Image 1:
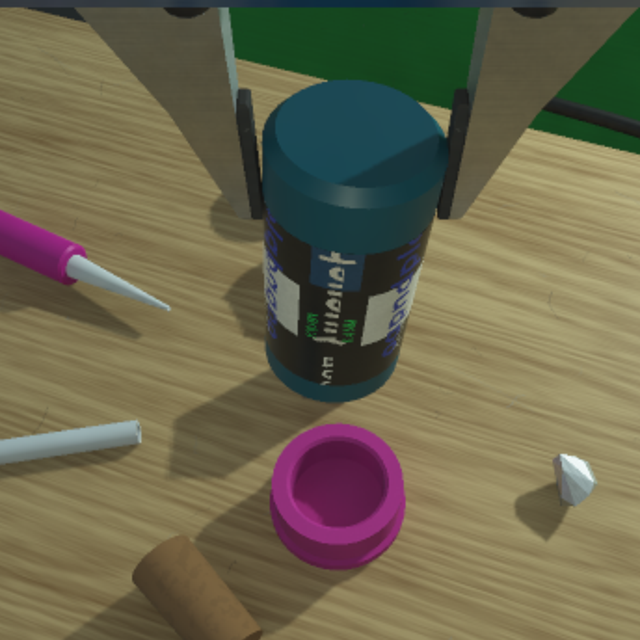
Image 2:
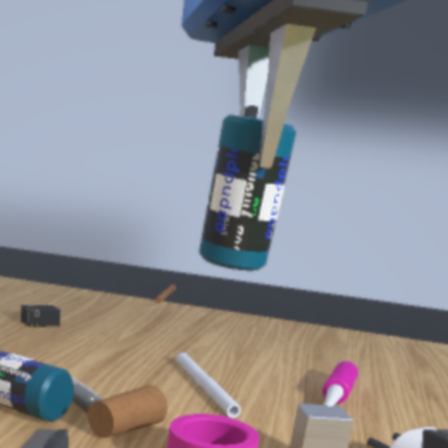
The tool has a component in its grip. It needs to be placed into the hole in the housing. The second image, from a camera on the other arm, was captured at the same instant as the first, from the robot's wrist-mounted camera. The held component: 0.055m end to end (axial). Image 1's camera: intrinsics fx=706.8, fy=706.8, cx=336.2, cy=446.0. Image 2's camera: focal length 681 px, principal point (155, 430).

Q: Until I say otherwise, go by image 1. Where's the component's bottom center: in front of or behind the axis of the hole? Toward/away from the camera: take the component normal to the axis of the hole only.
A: In front
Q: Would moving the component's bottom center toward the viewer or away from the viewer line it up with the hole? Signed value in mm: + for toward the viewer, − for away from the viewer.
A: -2.7
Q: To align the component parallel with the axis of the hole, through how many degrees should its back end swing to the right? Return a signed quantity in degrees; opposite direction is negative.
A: -4.5
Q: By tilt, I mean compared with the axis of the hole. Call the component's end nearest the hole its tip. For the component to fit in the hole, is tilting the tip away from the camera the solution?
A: Yes
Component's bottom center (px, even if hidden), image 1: (331, 352)
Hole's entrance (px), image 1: (337, 481)
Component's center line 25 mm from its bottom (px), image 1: (340, 272)
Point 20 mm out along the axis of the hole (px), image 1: (337, 453)
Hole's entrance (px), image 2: (214, 430)
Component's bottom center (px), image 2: (231, 262)
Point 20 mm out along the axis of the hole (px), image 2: (220, 389)
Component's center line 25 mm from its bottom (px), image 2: (244, 201)
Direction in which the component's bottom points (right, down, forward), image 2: [-0.15, 0.88, 0.45]
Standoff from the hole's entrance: 76.4 mm
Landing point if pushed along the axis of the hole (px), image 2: (208, 429)
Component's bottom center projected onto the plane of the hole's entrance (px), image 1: (333, 489)
